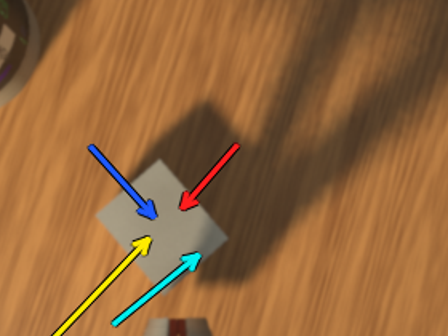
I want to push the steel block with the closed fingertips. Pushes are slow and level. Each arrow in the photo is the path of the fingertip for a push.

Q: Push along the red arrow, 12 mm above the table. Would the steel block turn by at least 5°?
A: No.
